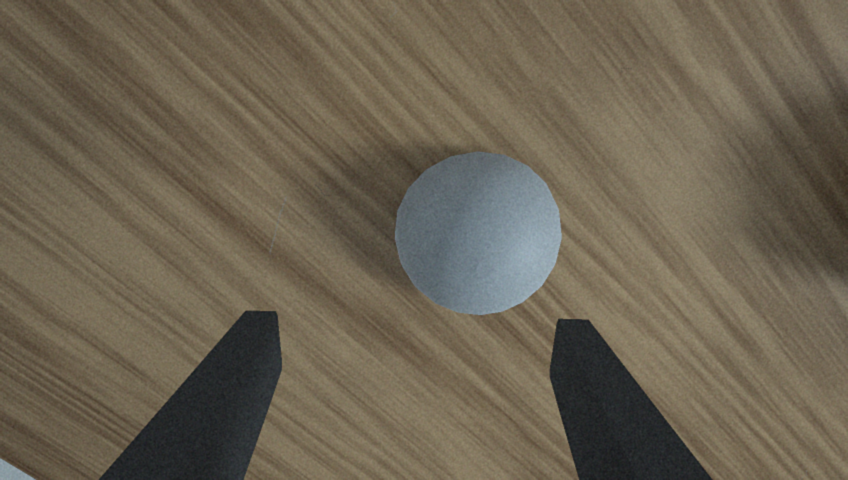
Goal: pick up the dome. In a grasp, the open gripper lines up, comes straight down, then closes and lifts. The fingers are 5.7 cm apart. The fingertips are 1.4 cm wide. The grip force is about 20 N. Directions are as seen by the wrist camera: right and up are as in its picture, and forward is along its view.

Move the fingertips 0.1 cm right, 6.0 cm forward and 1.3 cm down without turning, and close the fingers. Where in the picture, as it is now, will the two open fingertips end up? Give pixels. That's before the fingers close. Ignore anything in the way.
(335, 345) and (512, 350)

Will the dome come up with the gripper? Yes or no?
No
